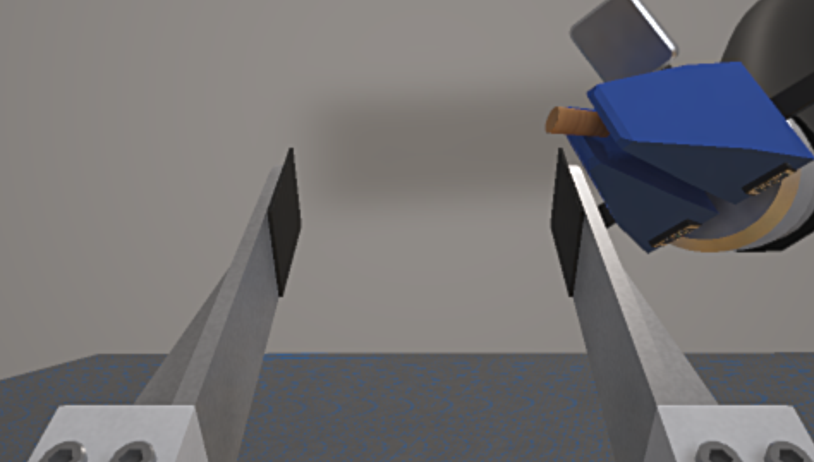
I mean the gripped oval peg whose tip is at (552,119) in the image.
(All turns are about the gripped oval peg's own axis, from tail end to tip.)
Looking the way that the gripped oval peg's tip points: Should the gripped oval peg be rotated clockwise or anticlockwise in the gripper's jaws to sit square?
anticlockwise

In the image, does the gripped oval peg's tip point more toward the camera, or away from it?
toward

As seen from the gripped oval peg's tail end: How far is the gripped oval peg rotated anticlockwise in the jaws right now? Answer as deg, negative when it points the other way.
-32
